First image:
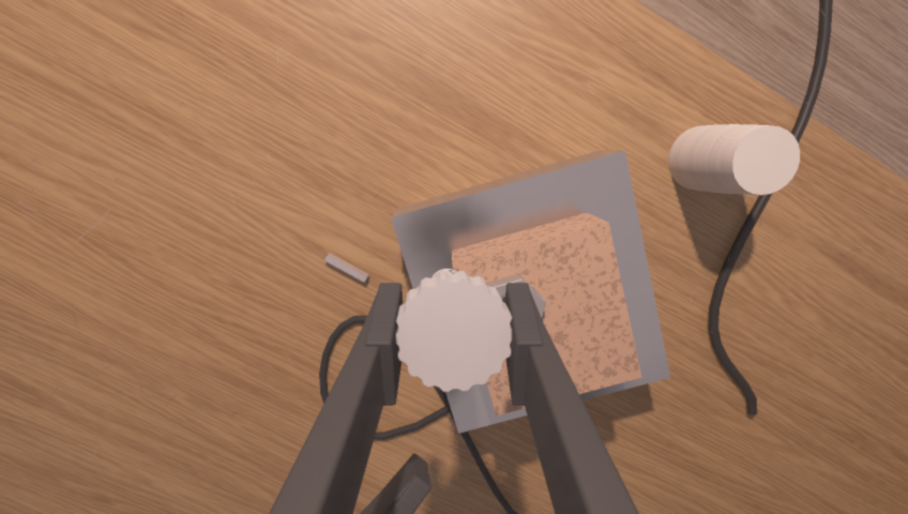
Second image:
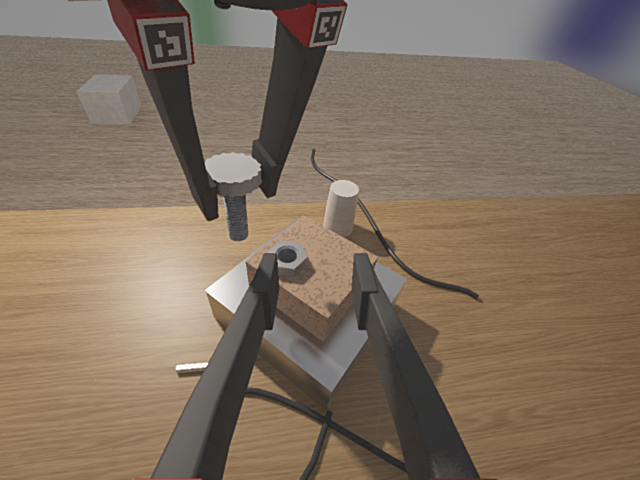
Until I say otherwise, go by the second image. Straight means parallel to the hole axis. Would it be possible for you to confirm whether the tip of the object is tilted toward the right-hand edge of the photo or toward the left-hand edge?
It is tilted toward the left-hand edge.
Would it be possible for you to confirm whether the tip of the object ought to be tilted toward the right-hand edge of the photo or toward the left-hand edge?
It ought to be tilted toward the right-hand edge.
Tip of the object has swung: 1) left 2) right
1
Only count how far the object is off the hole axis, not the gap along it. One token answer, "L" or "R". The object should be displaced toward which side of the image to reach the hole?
R
